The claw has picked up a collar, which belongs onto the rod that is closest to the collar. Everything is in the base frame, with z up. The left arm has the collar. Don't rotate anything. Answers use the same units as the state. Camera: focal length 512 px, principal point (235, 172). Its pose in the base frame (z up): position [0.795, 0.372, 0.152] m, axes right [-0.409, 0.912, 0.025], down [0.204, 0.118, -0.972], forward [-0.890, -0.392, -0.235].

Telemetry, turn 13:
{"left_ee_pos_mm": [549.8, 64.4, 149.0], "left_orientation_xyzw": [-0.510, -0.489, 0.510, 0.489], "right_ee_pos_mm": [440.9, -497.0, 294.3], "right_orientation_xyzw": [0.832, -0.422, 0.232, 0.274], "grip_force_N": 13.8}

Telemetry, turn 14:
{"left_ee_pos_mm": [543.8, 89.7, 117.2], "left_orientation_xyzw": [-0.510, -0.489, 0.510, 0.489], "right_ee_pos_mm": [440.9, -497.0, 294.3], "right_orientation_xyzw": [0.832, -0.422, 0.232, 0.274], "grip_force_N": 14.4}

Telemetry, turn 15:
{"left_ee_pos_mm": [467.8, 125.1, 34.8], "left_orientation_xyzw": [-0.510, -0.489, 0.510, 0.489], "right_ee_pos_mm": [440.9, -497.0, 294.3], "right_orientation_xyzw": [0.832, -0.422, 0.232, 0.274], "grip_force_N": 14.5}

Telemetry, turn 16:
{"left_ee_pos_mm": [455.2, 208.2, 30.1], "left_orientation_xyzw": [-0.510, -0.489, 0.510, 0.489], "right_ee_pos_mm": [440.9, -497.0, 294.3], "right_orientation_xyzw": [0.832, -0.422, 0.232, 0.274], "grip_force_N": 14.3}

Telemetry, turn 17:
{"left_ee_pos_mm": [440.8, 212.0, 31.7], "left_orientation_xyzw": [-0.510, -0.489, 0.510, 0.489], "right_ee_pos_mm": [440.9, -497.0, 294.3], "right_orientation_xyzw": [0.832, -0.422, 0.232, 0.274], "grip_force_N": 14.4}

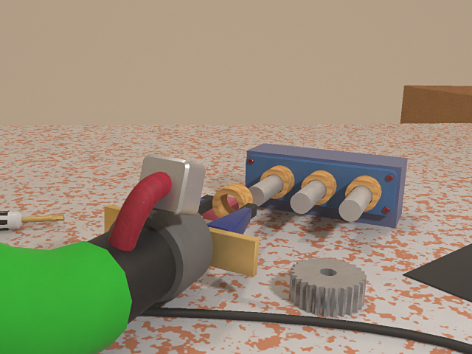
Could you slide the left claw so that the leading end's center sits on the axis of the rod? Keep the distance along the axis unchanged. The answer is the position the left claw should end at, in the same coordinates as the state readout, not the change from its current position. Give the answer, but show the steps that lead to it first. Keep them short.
Now at [440.8, 212.0, 31.7]
Move by [0.0, 9.3, 0.1]
x: 440.8 + 0.0 = 440.8
y: 212.0 + 9.3 = 221.3
z: 31.7 + 0.1 = 31.8
Final answer: [440.8, 221.3, 31.8]
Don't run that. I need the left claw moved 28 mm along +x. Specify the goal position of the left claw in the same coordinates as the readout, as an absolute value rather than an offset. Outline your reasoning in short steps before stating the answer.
Now at [440.8, 212.0, 31.7]
Move by [28.0, 0.0, 0.0]
x: 440.8 + 28.0 = 468.8
y: 212.0 + 0.0 = 212.0
z: 31.7 + 0.0 = 31.7
Final answer: [468.8, 212.0, 31.7]
